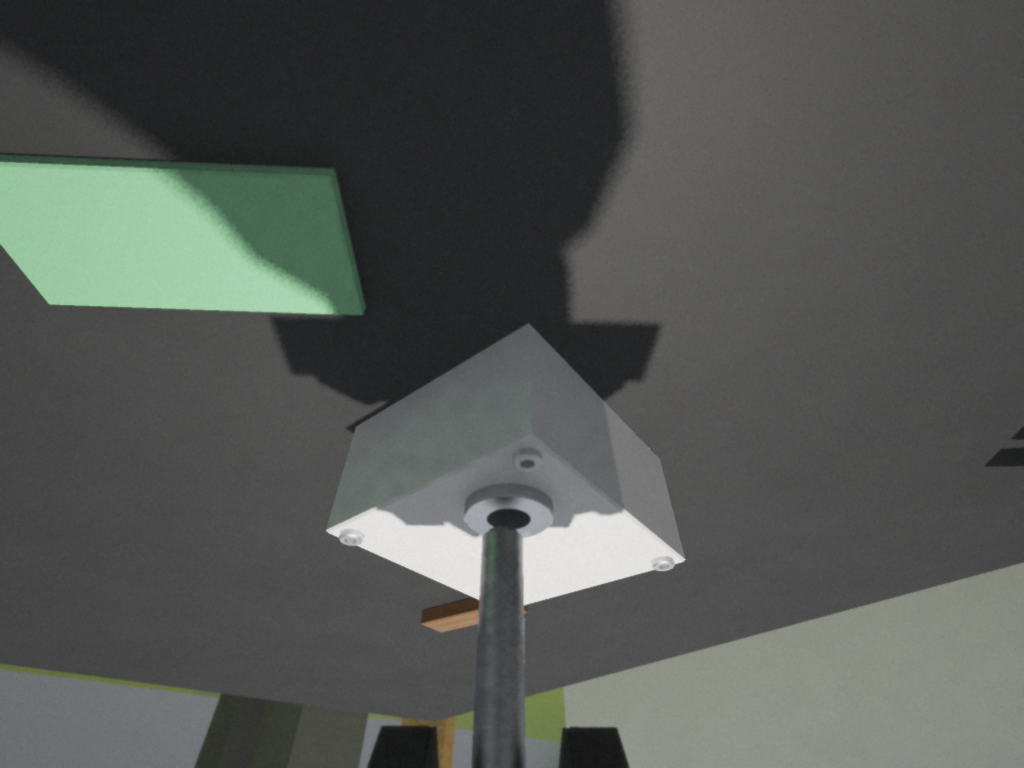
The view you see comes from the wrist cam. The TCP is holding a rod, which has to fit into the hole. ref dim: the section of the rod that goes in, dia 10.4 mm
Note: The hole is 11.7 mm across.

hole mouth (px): [508, 519]
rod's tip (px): [502, 532]
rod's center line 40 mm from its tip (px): [499, 725]
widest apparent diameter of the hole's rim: 44 px
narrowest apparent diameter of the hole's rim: 22 px
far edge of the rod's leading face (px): [502, 537]
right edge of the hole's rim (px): [530, 519]
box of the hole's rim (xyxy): [486, 508, 530, 530]
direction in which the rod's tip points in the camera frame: [0.00, -0.76, 0.65]
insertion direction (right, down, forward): [0.00, -0.72, 0.69]
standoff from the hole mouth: 5 mm
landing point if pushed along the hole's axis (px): [503, 515]
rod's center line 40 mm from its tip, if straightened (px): [499, 723]
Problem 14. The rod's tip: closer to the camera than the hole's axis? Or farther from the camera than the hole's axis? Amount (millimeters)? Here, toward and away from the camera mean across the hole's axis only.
closer, 2 mm
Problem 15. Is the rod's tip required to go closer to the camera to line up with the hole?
no
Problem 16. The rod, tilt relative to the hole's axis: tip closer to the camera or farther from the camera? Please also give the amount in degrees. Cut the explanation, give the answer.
closer, 3°
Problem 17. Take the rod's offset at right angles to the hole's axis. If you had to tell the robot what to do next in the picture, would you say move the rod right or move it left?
I'd say move it right.
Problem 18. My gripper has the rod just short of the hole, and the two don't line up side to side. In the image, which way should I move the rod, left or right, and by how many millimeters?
Right, 1 mm
